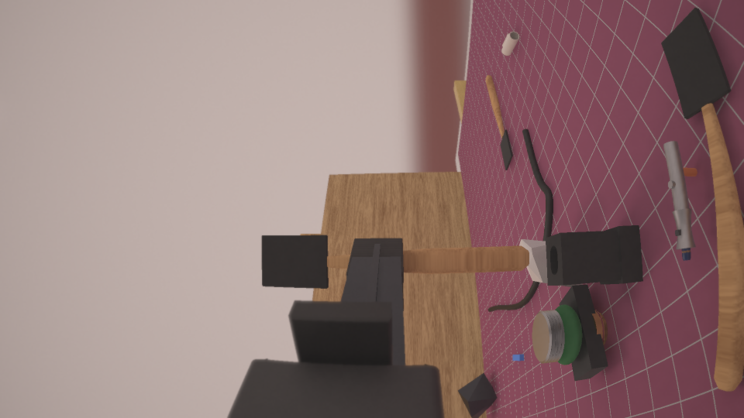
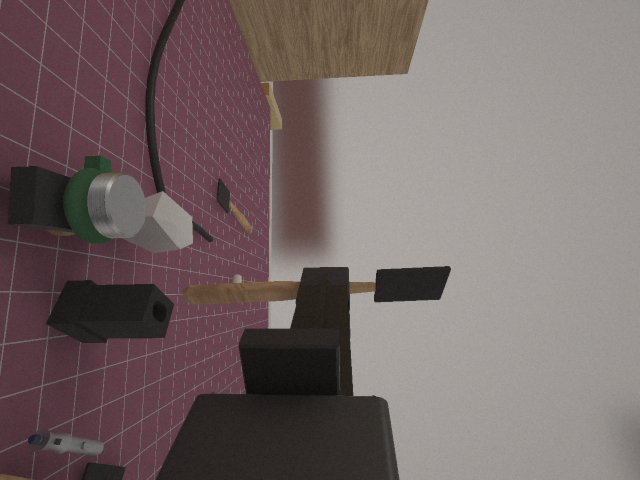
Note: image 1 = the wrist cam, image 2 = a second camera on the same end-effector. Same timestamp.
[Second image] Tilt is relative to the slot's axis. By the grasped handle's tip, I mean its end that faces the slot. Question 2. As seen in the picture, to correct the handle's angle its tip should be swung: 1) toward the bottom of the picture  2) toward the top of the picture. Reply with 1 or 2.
2

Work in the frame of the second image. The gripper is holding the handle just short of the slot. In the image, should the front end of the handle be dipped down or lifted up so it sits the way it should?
up

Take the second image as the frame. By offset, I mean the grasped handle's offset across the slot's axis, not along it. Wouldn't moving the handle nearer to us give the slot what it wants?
Yes

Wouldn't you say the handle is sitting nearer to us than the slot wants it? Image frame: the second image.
No

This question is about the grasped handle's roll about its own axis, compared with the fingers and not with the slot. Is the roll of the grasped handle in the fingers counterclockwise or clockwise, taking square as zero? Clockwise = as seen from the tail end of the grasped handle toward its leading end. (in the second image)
Counterclockwise

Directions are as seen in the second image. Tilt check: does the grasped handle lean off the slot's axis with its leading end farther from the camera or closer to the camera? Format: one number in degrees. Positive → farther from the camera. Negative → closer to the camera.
-1

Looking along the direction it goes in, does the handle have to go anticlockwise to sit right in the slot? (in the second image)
Yes

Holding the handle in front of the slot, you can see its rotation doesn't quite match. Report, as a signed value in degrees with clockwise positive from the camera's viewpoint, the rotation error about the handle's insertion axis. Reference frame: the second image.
+7 degrees
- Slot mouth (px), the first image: [553, 260]
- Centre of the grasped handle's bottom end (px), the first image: [528, 257]
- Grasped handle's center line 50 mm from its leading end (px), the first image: [439, 260]
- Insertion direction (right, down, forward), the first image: [1.00, -0.02, -0.08]
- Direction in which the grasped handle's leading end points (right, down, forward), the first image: [0.99, -0.02, -0.12]
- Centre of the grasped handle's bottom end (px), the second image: [185, 295]
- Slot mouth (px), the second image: [159, 311]
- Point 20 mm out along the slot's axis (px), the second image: [194, 311]
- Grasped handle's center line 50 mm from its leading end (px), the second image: [269, 291]
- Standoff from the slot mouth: 11 mm
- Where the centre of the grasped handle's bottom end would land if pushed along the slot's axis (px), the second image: [167, 295]
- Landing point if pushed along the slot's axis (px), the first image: [546, 257]

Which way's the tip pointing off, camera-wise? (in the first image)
Toward the camera.

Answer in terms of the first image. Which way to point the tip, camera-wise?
Away from the camera.
